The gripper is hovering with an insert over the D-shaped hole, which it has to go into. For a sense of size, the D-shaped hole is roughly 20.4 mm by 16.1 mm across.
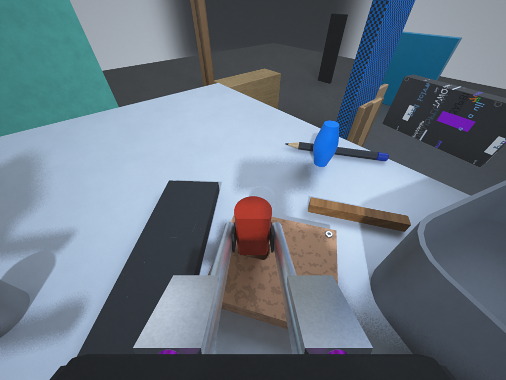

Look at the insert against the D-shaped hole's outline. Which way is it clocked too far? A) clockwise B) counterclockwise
B
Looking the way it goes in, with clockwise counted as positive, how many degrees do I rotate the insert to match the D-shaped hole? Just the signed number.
+15
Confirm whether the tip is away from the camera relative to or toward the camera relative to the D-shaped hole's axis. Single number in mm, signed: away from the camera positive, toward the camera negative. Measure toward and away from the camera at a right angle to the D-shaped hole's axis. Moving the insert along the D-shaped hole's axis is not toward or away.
-0.3
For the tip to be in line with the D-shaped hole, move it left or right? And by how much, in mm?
Right, 0.8 mm
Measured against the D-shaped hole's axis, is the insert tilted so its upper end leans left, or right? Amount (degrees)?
0°
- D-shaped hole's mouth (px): (254, 248)
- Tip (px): (252, 247)
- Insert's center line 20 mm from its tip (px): (253, 229)
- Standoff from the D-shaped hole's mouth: 2.1 mm
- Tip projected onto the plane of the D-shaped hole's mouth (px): (252, 248)
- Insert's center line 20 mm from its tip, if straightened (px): (252, 229)
